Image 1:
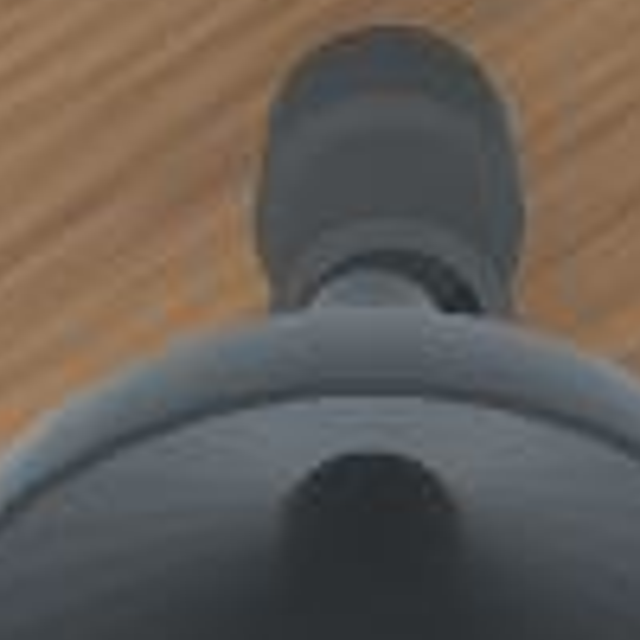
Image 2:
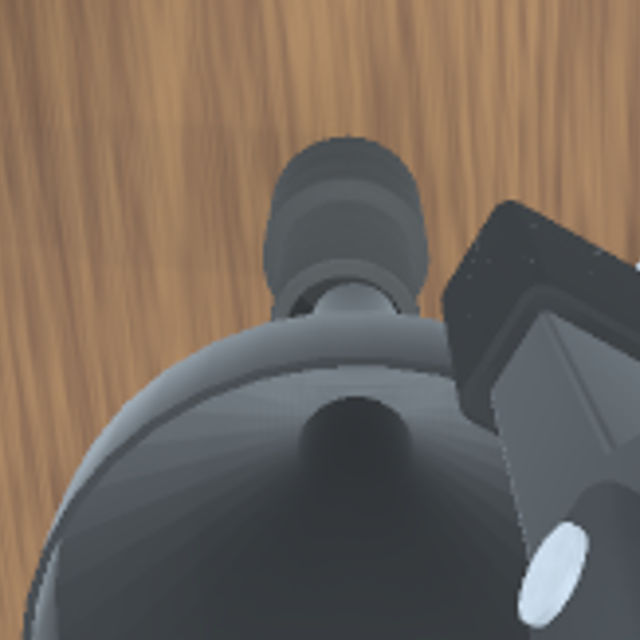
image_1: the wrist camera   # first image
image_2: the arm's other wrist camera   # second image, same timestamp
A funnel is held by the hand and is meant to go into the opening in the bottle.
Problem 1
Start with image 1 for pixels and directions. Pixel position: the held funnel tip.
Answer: (371, 336)
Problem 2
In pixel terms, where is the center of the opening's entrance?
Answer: (391, 341)
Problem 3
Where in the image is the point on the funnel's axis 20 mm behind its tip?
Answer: (371, 432)
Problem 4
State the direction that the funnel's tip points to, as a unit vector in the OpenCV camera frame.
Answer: [0.00, -0.23, 0.97]
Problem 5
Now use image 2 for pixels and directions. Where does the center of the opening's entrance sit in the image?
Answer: (345, 332)
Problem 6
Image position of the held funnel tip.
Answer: (354, 324)
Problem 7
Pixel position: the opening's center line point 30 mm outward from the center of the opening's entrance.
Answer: (344, 429)
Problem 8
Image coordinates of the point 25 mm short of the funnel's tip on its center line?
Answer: (355, 401)
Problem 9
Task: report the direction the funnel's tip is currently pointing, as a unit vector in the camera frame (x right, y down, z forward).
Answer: [0.00, -0.23, 0.97]
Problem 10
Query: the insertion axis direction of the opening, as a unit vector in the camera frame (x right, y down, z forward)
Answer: [0.00, -0.23, 0.97]
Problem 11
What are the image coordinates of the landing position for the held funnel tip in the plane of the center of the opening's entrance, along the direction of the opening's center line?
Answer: (354, 324)
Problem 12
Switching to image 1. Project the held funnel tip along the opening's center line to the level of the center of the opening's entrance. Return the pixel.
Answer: (371, 335)
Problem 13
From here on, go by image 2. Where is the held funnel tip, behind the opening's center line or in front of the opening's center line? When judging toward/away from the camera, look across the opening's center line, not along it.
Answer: In front
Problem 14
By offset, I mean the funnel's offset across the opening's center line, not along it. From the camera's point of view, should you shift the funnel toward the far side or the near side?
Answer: The far side
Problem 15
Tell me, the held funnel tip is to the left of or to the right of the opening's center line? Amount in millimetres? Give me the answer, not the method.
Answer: Right, 1.1 mm
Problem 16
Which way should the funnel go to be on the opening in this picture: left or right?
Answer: left
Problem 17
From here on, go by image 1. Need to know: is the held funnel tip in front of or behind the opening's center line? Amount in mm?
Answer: In front, 0.4 mm
